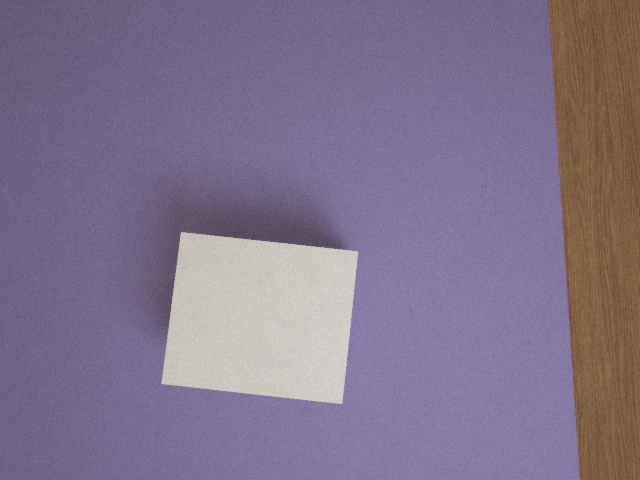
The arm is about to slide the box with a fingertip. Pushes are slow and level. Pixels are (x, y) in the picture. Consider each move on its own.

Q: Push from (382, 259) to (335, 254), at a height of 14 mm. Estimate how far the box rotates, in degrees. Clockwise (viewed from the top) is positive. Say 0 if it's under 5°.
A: -9

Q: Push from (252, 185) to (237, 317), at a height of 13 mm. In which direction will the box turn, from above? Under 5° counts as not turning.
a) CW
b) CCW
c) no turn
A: b

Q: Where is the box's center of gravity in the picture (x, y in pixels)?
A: (266, 311)

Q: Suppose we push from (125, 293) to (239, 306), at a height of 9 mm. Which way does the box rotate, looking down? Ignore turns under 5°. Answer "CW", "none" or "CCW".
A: none

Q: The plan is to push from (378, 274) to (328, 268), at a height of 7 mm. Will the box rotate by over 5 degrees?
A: Yes.

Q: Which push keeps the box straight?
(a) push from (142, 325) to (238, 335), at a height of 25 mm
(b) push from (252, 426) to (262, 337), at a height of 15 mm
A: (b)
